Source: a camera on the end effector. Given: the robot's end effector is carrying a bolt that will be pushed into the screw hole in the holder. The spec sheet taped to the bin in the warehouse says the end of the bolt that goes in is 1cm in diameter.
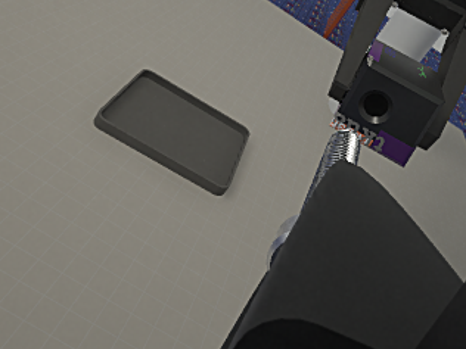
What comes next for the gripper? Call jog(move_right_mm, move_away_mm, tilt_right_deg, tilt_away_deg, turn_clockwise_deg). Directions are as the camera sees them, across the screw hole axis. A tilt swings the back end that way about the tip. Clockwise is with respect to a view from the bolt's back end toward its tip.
jog(7.0, 4.3, 0, 0, 0)

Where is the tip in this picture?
(344, 143)

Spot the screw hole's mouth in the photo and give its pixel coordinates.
(375, 106)

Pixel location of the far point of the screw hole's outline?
(372, 118)

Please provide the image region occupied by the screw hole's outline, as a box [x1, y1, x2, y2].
[363, 94, 388, 118]

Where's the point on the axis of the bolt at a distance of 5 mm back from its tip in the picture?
(342, 150)

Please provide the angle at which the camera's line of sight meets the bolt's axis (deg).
25°

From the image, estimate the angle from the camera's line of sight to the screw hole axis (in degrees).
19°

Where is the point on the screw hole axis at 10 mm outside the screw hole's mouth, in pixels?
(373, 114)

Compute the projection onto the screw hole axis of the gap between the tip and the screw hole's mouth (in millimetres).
54.0 mm

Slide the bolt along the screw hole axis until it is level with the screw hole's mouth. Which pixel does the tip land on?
(361, 92)

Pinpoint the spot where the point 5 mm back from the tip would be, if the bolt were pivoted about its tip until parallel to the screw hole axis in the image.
(342, 150)

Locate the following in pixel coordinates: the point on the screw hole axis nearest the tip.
(363, 163)

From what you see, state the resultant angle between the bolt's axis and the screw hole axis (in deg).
1°
